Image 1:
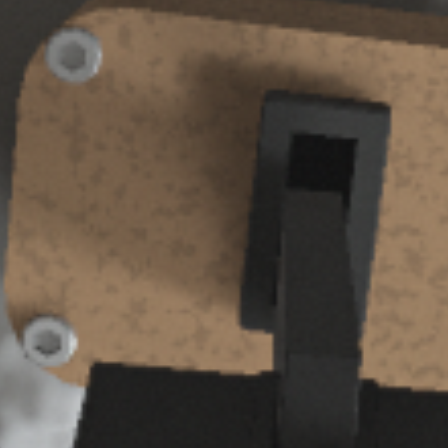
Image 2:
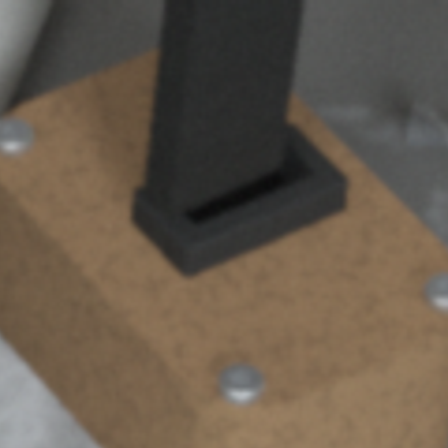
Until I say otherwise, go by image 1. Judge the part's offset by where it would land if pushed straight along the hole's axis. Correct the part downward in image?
No
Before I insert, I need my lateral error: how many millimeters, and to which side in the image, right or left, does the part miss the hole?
1 mm, left
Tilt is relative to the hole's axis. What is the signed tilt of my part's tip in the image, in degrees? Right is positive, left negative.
-2°
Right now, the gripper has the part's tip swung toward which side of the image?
Left
